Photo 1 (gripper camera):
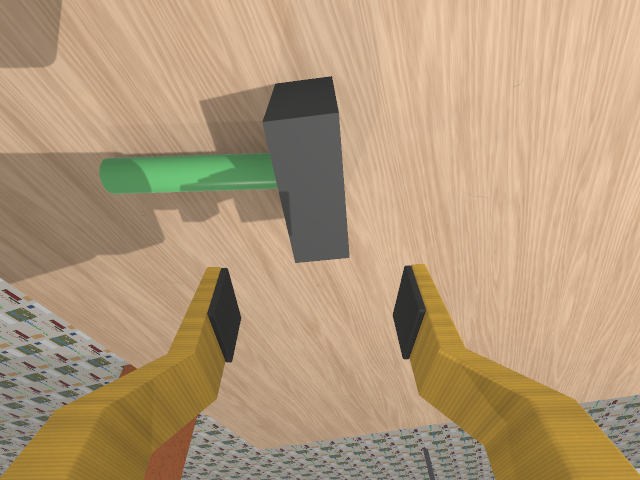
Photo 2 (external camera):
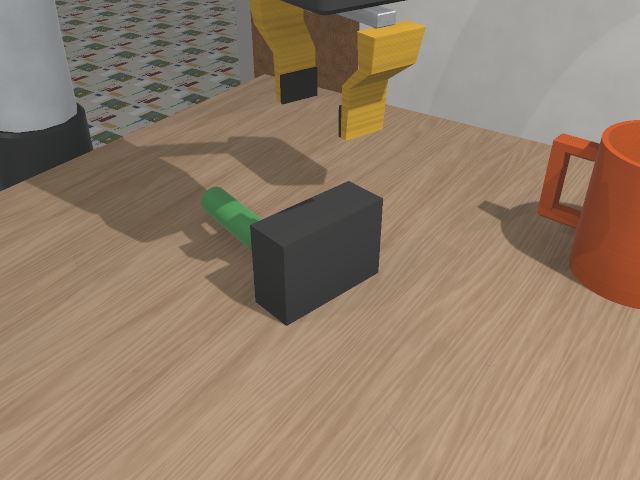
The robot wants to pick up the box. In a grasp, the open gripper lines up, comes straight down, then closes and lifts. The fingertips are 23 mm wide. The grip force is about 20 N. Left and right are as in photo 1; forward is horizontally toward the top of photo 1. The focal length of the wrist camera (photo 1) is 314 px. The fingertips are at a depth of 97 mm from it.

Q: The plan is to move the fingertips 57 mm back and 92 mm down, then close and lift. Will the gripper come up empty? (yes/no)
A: yes

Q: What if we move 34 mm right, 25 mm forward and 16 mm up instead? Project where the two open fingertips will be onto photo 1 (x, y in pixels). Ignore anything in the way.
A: (356, 274) and (582, 270)

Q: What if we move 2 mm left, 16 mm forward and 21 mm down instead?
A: (234, 210) and (387, 209)

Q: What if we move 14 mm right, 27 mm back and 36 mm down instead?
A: (291, 269) and (402, 267)

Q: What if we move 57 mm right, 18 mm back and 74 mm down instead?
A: (376, 205) and (470, 203)

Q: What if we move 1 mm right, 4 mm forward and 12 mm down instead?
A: (242, 256) and (393, 254)

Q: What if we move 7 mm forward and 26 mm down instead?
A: (245, 226) and (385, 224)

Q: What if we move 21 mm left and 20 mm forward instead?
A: (144, 246) and (332, 244)

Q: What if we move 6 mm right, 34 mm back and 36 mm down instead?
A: (275, 282) and (382, 280)
